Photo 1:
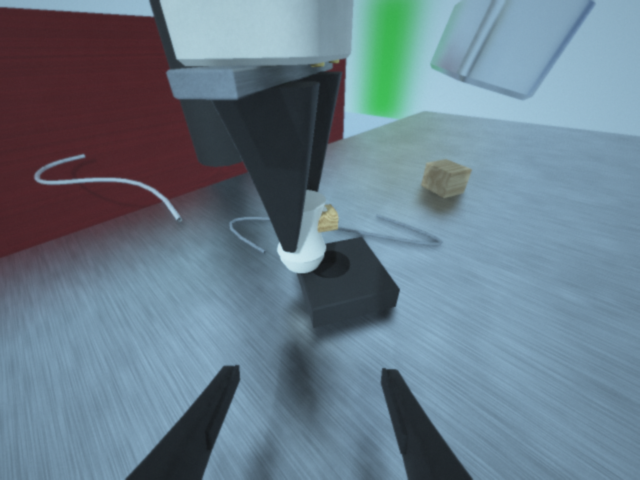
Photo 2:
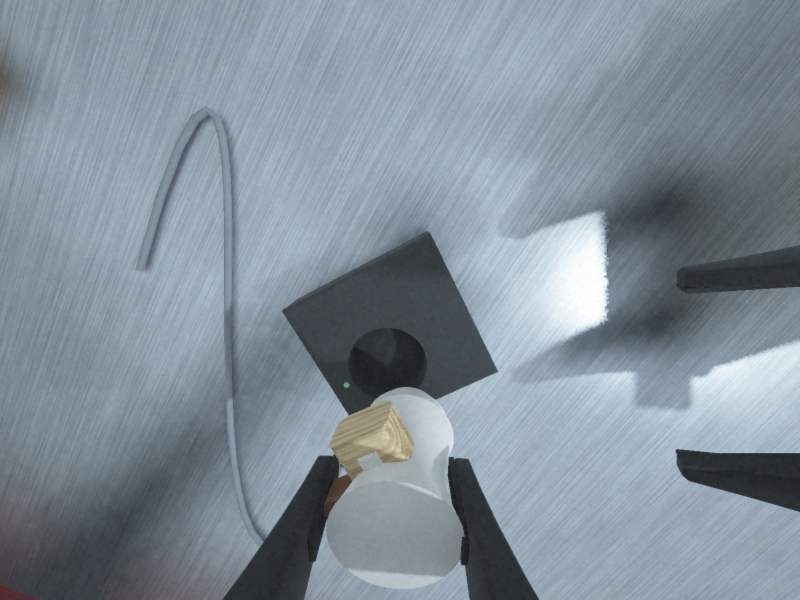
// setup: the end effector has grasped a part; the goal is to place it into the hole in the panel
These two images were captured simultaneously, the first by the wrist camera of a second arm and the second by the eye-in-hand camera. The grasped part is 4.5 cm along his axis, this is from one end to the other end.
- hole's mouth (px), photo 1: x=329, y=263
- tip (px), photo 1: x=302, y=262
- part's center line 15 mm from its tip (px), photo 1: x=301, y=243
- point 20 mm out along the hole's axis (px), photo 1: x=329, y=240
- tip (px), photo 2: x=407, y=414
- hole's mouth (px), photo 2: x=387, y=365
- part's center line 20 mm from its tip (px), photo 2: x=403, y=455
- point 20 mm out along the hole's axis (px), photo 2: x=383, y=395
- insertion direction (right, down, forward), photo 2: [0.01, -0.25, 0.97]
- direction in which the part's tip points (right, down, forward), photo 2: [0.07, -0.26, 0.96]
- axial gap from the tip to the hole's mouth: 4.7 mm
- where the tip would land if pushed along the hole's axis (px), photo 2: x=407, y=406
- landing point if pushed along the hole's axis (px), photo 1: x=303, y=267
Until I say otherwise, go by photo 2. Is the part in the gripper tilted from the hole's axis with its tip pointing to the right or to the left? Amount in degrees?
3.6 deg right
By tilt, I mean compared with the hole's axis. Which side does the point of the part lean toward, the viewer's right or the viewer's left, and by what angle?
The viewer's right, 3.6°
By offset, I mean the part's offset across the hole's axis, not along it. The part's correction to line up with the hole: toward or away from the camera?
Toward
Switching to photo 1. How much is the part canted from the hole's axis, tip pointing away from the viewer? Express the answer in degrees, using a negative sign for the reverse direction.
-3.6
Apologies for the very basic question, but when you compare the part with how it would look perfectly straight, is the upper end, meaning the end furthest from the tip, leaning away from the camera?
Yes
